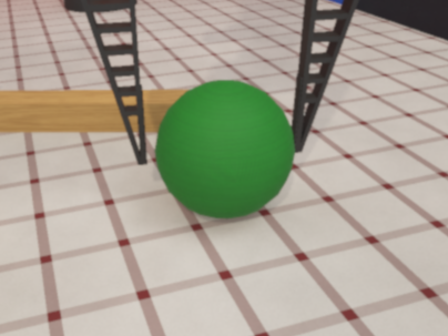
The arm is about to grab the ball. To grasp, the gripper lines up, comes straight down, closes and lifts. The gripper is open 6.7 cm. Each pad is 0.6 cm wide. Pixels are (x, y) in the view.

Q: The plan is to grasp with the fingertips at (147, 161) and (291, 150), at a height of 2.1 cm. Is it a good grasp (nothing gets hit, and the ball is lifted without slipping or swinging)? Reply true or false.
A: true
